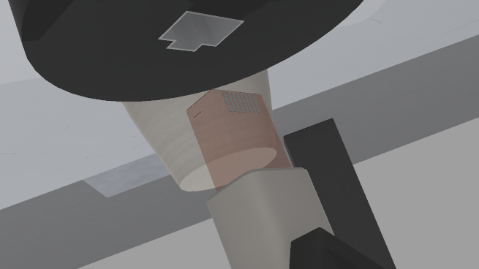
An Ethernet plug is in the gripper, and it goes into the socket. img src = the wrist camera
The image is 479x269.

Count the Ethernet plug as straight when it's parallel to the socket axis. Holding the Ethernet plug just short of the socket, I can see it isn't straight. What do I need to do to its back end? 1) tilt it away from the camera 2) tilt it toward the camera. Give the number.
1
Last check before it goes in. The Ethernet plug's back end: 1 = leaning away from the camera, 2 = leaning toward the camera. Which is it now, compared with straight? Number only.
2
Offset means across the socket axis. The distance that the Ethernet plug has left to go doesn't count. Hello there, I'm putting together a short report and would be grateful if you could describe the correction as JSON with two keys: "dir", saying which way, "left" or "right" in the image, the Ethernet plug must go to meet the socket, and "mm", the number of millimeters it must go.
{"dir": "right", "mm": 0.9}
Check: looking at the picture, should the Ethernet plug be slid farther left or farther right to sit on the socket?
Farther right
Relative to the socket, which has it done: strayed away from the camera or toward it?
away
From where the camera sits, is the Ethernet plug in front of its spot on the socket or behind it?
behind
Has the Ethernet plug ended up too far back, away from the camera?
Yes
